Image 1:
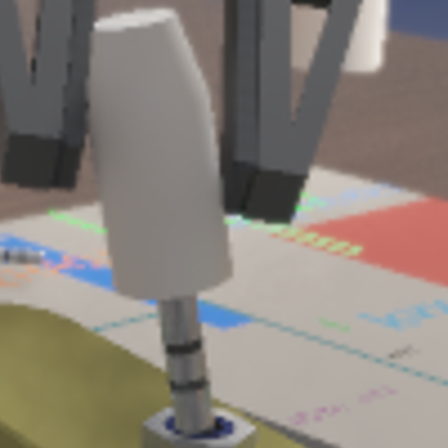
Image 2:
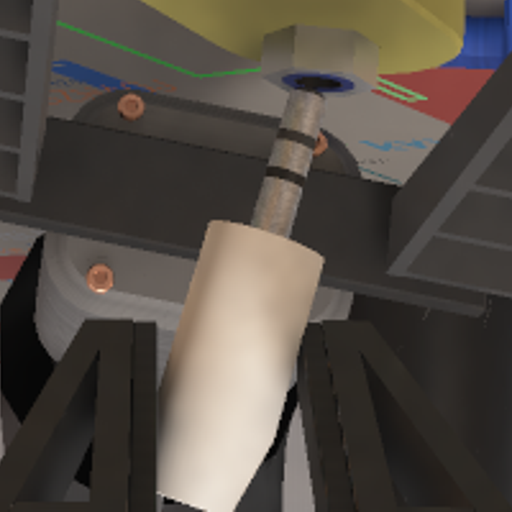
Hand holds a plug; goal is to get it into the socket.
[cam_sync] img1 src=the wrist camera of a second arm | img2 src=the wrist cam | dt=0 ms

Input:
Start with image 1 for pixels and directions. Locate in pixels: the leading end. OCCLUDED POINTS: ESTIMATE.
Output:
(196, 429)
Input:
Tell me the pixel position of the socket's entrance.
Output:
(199, 425)
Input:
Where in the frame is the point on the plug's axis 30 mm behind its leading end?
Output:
(146, 97)
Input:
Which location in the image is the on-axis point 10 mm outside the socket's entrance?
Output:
(207, 319)
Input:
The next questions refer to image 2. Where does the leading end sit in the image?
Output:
(310, 91)
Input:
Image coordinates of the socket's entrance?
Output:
(318, 82)
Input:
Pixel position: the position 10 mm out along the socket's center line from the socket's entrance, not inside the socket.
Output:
(310, 194)
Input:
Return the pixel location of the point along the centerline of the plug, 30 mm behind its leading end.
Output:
(212, 425)
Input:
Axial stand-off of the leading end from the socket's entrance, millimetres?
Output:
0 mm
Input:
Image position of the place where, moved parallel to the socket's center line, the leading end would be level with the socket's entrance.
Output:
(310, 87)
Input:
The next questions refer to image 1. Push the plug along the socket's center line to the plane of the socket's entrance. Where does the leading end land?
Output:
(195, 433)
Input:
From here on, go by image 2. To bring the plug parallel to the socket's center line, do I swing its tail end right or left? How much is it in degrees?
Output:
right, 12°
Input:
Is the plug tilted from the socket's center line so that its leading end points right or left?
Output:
right
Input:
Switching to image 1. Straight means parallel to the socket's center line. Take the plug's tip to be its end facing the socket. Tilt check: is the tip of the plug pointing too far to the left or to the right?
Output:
right
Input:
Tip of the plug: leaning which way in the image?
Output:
Right
